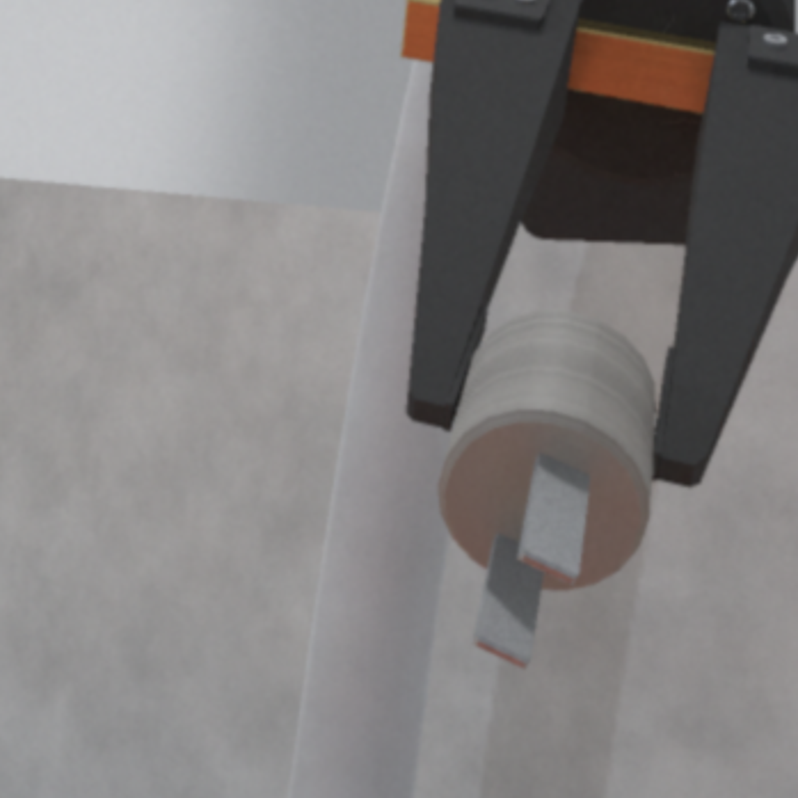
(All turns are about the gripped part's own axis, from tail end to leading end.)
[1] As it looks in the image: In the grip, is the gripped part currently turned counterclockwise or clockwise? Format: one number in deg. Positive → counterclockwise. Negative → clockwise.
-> -15.3
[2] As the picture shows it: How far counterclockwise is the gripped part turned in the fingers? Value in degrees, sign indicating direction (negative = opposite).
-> -15.3
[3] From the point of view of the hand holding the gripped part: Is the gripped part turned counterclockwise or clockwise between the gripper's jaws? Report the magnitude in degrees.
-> Counterclockwise, 15.3 degrees
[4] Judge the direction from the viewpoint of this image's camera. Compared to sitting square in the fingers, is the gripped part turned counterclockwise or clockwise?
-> Clockwise
